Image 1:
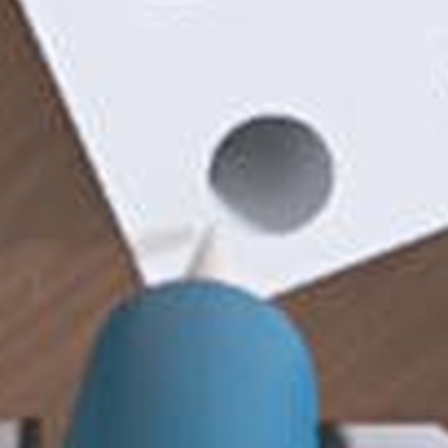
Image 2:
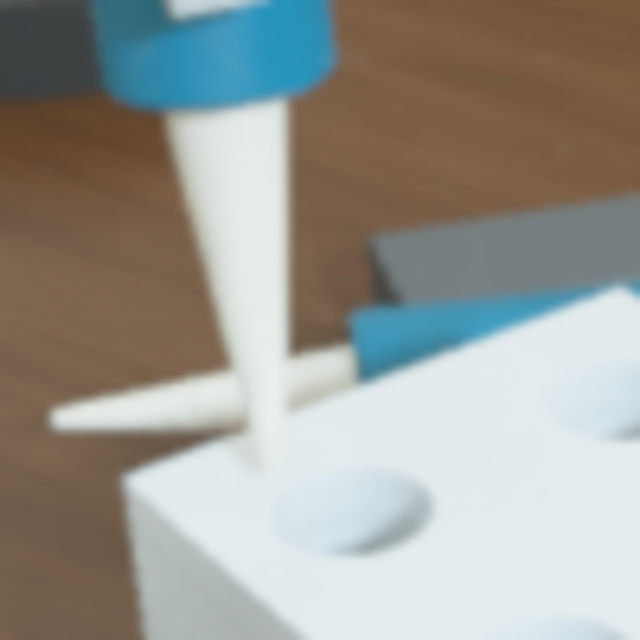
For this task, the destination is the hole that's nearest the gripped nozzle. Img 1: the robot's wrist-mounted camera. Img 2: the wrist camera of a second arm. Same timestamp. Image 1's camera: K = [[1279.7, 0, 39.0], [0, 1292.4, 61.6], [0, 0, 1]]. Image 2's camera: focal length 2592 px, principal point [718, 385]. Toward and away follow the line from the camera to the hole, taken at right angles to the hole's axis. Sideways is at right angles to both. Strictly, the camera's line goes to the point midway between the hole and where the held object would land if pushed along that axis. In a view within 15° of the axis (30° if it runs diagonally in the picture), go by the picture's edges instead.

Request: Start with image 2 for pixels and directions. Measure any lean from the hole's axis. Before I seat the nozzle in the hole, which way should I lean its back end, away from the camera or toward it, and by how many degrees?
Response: Toward the camera, by 8 degrees.

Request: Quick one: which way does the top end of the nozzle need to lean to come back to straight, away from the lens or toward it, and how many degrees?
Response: Toward the lens, 8°

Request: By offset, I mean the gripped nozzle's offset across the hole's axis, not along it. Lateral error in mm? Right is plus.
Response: -7.2 mm

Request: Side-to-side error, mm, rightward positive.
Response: -7.2 mm

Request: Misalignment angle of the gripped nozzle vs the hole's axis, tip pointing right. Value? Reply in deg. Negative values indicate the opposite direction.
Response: 1

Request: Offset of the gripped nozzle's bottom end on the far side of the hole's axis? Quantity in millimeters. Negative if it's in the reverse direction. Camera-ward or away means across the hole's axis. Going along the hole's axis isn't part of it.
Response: 6.3

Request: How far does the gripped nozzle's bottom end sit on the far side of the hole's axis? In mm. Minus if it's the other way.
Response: 6.3
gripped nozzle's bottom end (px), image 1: [214, 232]
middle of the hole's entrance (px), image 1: [271, 175]
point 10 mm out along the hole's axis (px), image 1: [283, 201]
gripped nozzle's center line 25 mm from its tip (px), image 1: [205, 317]
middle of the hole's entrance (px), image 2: [353, 511]
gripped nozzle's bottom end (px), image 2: [272, 467]
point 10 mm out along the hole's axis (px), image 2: [345, 422]
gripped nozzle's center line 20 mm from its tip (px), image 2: [247, 274]
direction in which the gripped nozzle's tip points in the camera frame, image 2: [0.05, 0.92, 0.39]
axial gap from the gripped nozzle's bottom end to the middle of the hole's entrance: 1.9 mm
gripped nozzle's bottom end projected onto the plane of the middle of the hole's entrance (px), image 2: [274, 484]
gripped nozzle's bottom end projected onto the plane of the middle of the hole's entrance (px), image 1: [213, 227]
